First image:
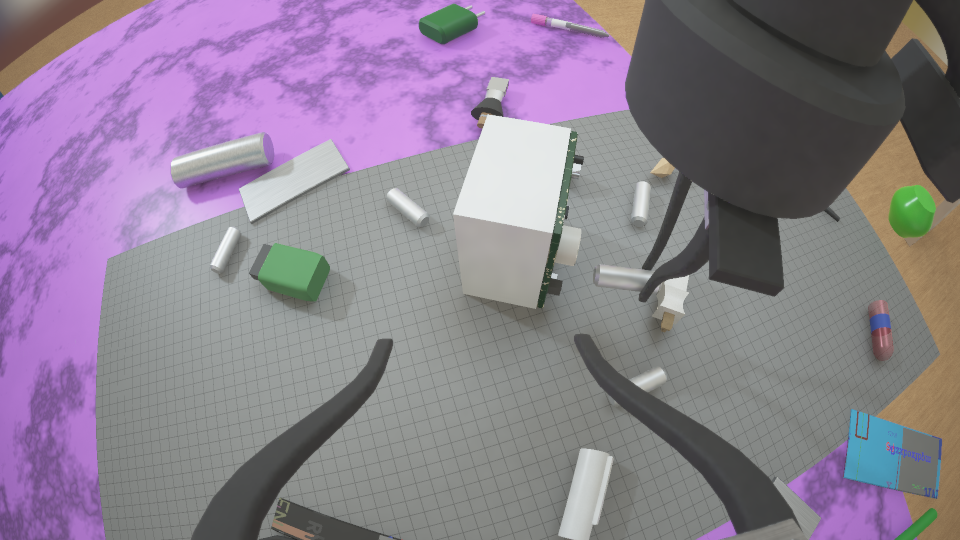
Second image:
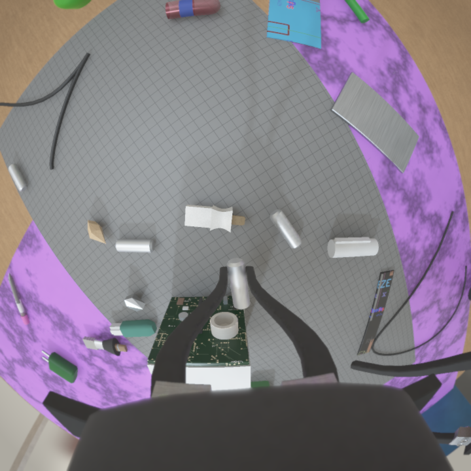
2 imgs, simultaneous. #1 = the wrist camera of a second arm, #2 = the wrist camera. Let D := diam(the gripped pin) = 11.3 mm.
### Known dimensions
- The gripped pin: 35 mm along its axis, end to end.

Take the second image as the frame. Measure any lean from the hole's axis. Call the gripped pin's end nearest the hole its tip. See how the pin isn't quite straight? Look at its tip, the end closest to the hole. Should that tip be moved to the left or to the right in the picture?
Left
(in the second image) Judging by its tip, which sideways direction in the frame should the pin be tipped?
Left
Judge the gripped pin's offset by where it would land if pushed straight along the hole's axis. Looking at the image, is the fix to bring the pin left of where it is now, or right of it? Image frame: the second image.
The fix is to bring it left.
